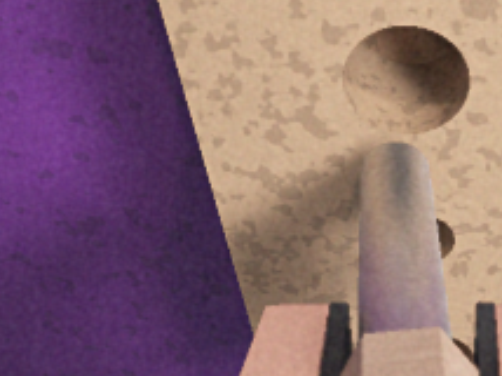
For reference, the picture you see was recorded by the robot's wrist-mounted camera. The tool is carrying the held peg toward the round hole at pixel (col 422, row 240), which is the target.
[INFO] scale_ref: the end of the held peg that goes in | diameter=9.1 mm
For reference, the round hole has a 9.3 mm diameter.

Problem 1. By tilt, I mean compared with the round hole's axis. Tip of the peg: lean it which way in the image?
Right
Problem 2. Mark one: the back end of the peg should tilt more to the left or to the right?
left
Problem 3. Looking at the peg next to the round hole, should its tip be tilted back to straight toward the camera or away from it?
Its tip should be tilted back toward the camera.
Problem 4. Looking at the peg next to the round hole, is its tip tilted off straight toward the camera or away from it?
Its tip is tilted off away from the camera.
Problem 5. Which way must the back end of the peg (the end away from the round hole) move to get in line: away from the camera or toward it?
Away from the camera
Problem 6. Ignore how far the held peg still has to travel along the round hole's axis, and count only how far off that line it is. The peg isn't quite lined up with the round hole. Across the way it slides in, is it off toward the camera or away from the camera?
toward
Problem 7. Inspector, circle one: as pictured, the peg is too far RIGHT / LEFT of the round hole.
Left
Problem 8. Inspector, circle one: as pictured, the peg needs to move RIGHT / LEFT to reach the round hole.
Right
